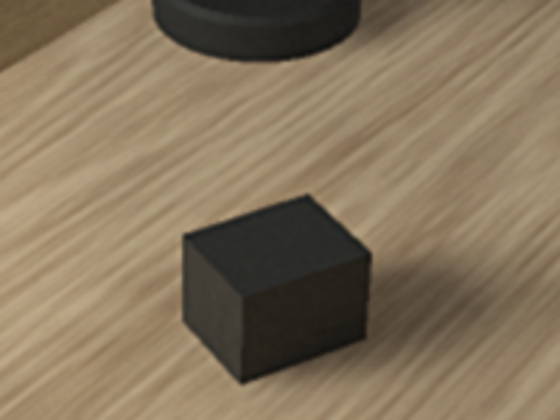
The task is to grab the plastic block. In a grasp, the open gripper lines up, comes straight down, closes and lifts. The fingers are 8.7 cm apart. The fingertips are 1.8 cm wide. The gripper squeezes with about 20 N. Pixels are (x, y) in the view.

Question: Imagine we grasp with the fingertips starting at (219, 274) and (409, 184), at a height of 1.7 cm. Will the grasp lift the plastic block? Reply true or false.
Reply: false
